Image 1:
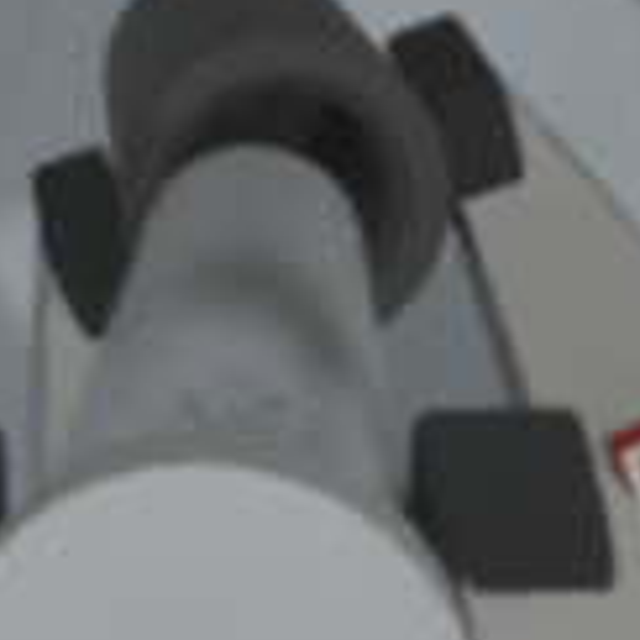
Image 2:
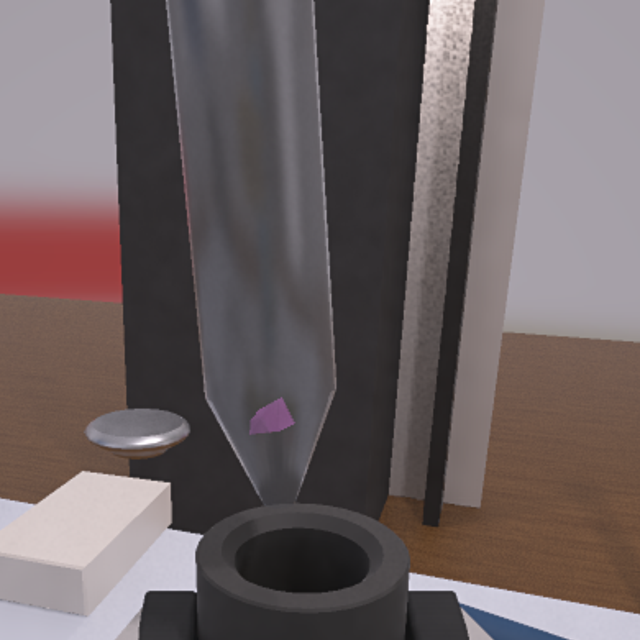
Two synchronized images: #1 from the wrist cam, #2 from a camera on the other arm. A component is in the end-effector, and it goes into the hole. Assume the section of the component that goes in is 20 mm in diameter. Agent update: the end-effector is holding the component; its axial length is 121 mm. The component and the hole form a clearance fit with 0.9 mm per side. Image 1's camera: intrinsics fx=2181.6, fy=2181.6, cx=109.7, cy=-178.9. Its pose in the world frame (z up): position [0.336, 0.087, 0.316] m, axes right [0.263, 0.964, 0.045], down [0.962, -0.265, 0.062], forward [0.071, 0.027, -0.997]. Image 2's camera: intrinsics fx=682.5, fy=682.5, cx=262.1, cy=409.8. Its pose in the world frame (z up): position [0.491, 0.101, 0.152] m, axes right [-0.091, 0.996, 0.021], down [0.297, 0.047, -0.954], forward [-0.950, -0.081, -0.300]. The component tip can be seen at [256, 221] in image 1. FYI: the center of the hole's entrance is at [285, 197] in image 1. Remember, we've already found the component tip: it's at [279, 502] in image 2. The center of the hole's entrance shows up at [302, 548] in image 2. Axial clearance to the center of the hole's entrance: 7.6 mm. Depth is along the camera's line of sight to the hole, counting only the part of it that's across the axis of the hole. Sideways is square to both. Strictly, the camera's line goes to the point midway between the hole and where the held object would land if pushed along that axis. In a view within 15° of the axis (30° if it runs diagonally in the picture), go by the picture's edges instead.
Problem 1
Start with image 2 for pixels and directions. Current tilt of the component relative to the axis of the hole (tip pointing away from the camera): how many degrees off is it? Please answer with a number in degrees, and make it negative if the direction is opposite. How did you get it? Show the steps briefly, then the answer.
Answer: If it were straight, the component would be seen about 65° from end-on
It's seen about 71° from end-on
Its back end leans 71 - 65 = 6° away from the camera, so its tip points toward the camera
So: -6
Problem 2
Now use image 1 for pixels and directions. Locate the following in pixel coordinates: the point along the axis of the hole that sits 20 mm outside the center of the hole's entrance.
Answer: [308, 250]
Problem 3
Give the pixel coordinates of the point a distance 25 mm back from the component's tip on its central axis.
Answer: [250, 275]
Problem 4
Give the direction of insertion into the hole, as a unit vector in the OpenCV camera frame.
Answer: [-0.03, -0.07, 1.00]
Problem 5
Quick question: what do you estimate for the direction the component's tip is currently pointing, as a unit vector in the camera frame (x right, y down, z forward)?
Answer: [0.08, 0.00, 1.00]
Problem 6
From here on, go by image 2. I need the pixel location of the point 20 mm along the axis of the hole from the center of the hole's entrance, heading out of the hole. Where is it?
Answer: [304, 430]
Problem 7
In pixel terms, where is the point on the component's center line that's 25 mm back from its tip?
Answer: [267, 345]
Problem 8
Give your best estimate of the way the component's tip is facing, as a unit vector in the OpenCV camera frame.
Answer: [0.08, 0.98, 0.20]
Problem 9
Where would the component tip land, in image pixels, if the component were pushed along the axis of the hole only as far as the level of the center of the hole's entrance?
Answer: [279, 545]
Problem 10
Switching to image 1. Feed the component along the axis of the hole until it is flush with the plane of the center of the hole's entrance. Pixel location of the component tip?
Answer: [249, 202]
